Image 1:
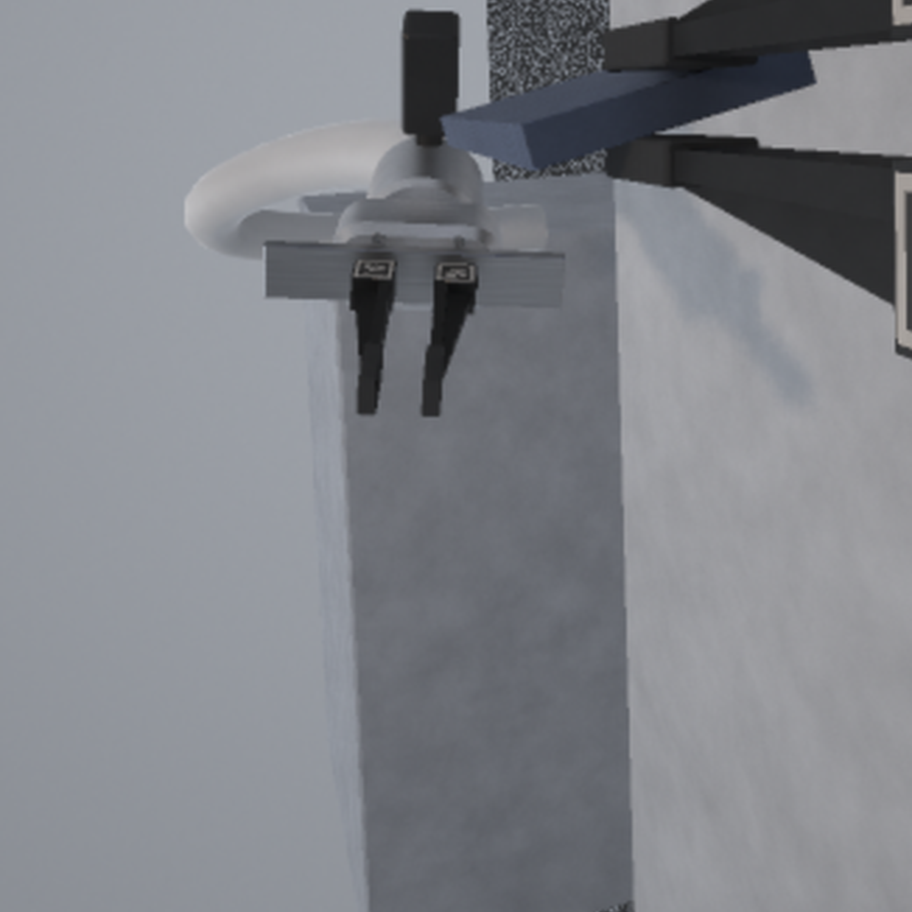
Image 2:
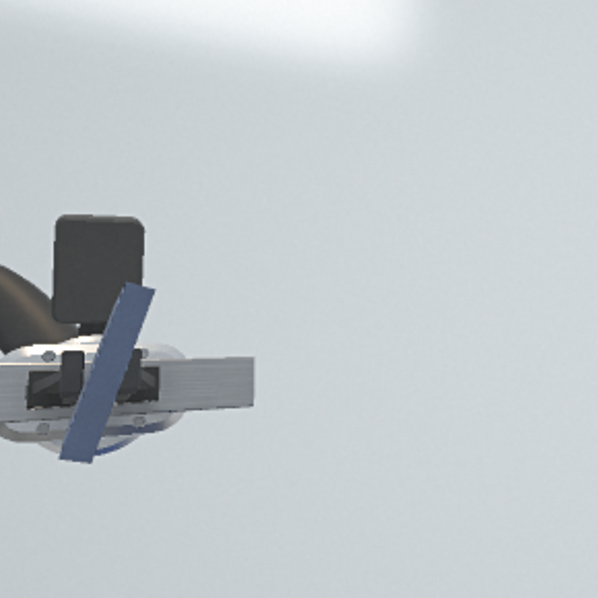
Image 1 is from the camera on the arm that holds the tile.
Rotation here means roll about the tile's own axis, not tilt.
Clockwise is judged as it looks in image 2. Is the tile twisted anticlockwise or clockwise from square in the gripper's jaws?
clockwise
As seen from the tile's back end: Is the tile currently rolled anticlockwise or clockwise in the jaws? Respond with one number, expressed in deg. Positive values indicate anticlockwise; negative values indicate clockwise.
15.1
